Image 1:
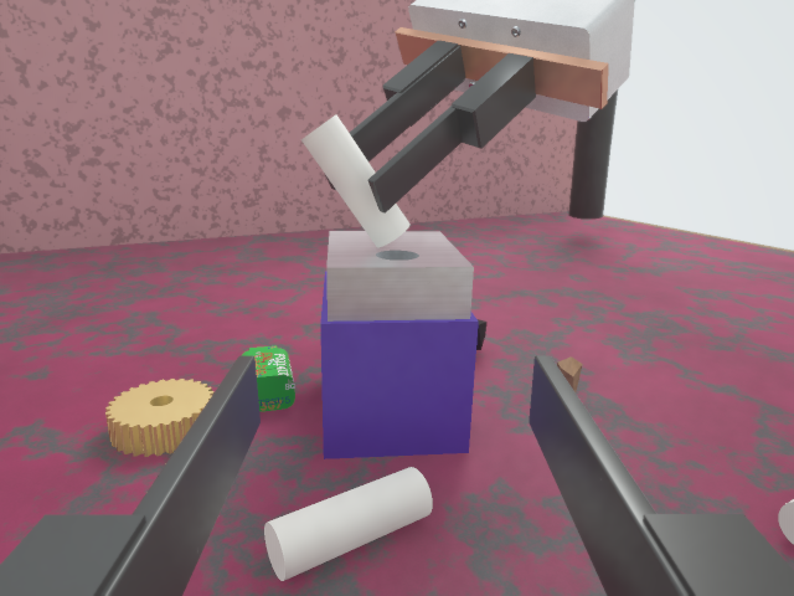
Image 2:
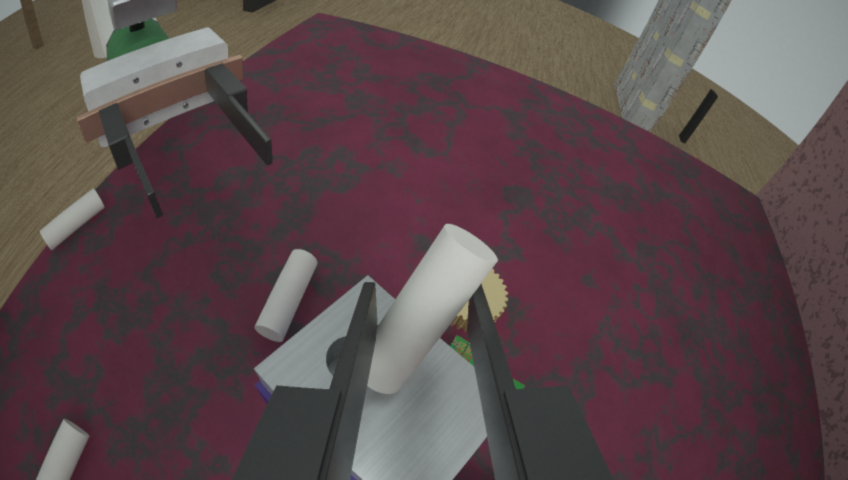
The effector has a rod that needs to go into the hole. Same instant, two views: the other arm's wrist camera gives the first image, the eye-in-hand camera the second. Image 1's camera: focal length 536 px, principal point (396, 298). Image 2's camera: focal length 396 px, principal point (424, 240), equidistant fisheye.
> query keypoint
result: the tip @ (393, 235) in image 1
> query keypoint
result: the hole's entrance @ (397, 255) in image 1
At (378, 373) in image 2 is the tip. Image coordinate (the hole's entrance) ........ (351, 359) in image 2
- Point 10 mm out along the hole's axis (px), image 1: (397, 234)
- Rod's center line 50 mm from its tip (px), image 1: (333, 148)
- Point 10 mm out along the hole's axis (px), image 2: (353, 350)
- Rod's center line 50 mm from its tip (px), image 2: (452, 270)
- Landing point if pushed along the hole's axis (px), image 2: (376, 378)
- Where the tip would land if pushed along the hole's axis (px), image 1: (392, 249)
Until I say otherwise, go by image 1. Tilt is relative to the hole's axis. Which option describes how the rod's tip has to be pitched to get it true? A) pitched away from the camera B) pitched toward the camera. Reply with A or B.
B
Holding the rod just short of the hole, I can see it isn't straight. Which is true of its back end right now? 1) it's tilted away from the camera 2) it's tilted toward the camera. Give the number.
2
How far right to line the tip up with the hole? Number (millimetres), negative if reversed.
2.3
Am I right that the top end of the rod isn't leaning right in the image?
Yes
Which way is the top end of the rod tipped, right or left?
It's tipped left.
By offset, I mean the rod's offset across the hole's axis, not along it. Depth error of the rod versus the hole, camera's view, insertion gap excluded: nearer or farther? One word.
farther
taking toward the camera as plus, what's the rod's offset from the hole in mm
-12.1 mm
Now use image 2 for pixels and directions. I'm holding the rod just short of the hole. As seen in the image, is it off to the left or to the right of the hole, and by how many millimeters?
To the right, 10.9 mm
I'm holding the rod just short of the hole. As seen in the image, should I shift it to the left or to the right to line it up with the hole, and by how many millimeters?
To the left, 10.9 mm
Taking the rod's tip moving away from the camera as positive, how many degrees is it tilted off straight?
-31°
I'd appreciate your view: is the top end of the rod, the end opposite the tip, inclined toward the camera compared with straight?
No
